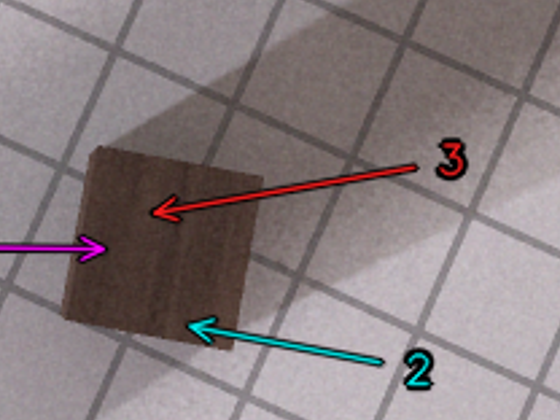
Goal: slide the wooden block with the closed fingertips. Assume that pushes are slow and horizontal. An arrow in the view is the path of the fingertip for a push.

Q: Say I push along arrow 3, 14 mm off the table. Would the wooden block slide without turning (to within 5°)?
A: No.
